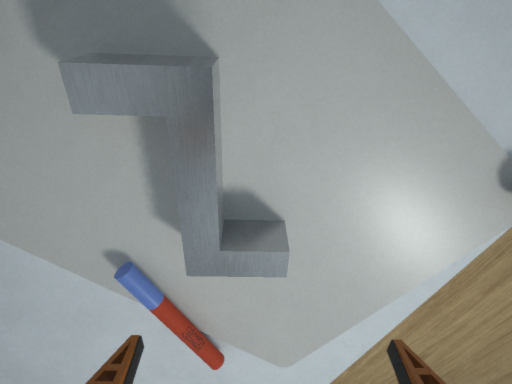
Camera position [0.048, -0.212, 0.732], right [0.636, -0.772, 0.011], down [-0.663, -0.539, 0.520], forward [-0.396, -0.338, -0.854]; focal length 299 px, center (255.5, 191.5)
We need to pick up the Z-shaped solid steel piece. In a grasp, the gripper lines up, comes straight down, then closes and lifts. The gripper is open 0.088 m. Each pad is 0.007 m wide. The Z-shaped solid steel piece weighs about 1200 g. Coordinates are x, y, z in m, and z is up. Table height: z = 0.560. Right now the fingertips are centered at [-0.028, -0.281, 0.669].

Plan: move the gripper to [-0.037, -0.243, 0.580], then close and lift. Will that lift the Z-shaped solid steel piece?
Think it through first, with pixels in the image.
Open fingertips: [124, 177] and [277, 182]
Their height above the table: 0.020 m
Way in: clear.
The fingers overlap it by 0.013 m from their tips.
Width at the pads: 0.022 m
Once gripped, the pads press on it head-on.
Weight: about 1200 g
Center of mass: [200, 178], 0.001 m horizontally from the middle of where it's gripped
The pads can hold that.
Answer: Yes

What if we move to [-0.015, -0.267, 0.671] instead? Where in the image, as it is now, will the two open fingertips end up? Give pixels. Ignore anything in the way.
[120, 311] and [395, 316]

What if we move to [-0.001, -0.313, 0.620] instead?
[259, 246] and [434, 251]

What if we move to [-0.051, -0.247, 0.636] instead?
[70, 265] and [270, 270]

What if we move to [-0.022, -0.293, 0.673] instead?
[178, 357] and [427, 361]

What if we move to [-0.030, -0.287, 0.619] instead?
[182, 254] and [355, 259]

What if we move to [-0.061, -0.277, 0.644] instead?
[118, 320] and [307, 324]
